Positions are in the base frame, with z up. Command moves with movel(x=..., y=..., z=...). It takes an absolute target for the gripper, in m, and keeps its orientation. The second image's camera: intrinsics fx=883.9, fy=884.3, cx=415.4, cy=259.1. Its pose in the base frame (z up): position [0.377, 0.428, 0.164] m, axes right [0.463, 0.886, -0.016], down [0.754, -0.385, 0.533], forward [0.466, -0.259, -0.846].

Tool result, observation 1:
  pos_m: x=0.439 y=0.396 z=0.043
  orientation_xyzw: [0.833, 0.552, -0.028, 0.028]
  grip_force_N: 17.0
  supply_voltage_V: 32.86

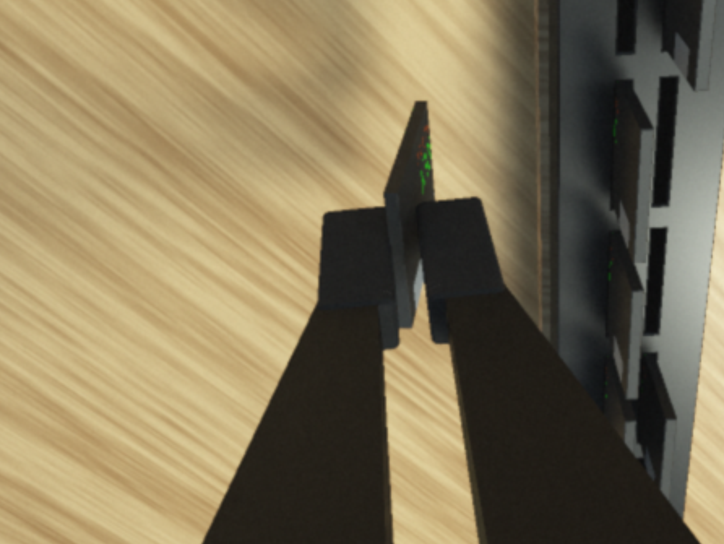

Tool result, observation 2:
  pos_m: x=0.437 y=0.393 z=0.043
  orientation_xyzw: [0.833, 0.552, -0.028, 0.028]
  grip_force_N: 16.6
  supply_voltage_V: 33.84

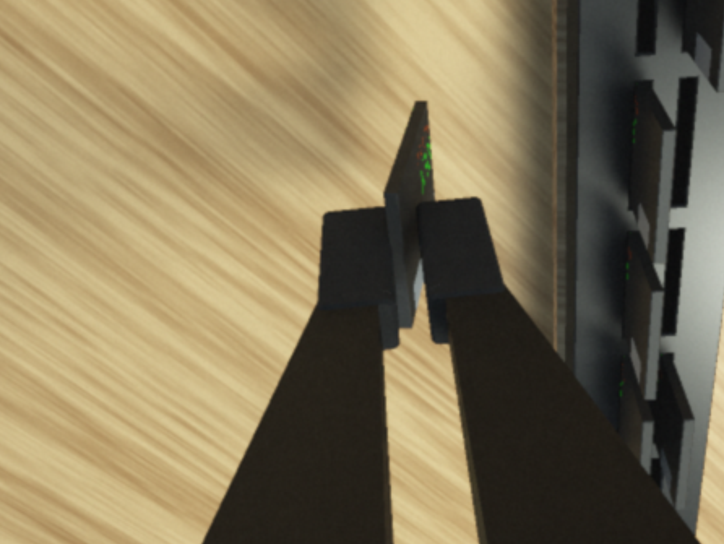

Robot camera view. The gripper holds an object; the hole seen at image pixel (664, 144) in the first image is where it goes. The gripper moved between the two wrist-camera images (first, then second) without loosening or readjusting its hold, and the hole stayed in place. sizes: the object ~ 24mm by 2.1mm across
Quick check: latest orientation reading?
[0.833, 0.552, -0.028, 0.028]
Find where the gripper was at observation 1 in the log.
x=0.439 y=0.396 z=0.043
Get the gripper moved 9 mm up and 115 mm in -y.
movel(x=0.437, y=0.278, z=0.052)
